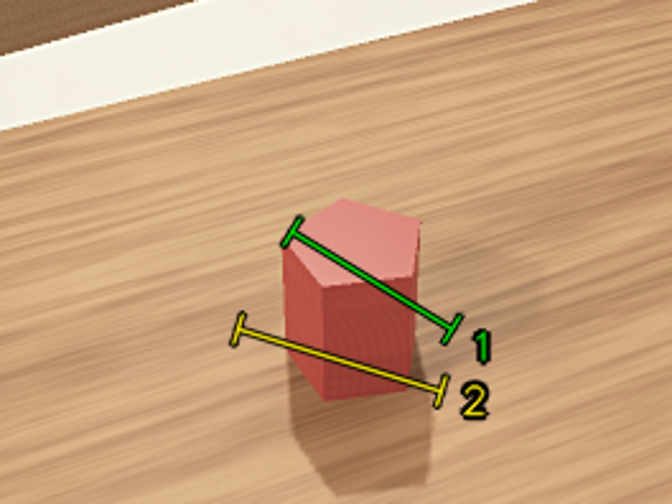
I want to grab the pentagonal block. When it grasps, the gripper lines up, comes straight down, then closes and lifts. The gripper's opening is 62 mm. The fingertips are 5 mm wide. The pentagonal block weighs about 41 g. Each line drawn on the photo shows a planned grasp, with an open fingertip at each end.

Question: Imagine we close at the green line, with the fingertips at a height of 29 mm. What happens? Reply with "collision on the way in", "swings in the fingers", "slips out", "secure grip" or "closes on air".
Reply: secure grip
